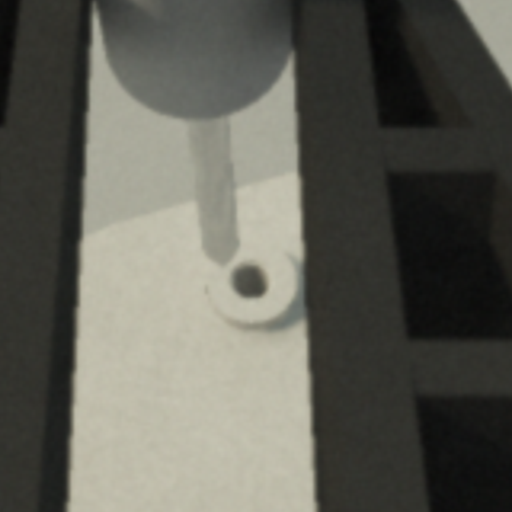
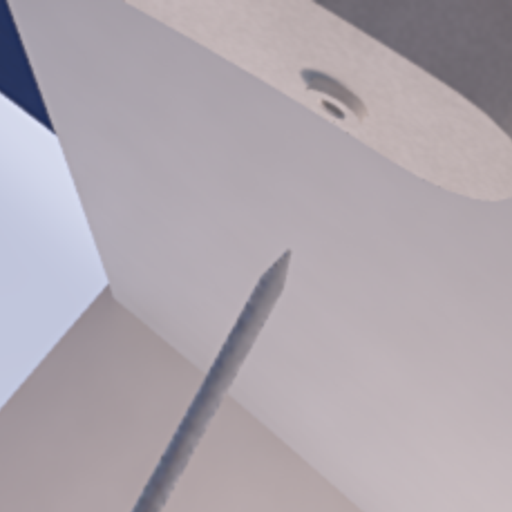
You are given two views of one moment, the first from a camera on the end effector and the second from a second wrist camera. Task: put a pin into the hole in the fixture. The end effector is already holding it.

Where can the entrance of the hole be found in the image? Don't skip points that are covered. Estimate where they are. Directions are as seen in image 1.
(251, 280)
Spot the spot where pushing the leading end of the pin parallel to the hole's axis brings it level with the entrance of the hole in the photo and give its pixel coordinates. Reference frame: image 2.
(373, 115)
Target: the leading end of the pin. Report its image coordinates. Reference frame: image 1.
(222, 264)
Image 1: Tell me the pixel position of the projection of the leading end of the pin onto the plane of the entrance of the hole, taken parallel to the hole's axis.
(223, 356)
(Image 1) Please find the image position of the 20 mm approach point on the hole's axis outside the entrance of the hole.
(253, 164)
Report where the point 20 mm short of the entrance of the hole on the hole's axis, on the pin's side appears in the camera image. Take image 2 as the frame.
(235, 262)
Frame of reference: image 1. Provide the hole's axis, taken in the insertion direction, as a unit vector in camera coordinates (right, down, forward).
[0.02, 0.55, 0.84]
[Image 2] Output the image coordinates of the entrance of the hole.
(331, 109)
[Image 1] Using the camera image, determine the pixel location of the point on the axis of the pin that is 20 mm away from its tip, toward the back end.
(210, 149)
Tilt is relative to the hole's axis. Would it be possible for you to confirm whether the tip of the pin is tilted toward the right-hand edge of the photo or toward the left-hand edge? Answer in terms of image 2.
It is tilted toward the left-hand edge.
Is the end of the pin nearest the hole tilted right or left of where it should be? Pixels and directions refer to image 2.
left
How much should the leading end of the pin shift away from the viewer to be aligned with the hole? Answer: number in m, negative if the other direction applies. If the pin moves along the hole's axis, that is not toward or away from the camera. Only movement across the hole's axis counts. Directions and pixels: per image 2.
0.005
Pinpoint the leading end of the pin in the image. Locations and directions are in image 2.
(290, 250)
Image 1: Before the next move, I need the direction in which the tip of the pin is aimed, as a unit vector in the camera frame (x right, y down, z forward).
[0.05, 0.49, 0.87]
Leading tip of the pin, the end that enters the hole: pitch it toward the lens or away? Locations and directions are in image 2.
Toward the lens
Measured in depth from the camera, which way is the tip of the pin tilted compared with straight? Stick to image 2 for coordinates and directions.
Away from the camera
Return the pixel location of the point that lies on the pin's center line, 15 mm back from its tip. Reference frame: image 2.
(218, 379)
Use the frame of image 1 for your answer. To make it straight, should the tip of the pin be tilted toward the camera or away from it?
The tip should be tilted 4° toward the camera.
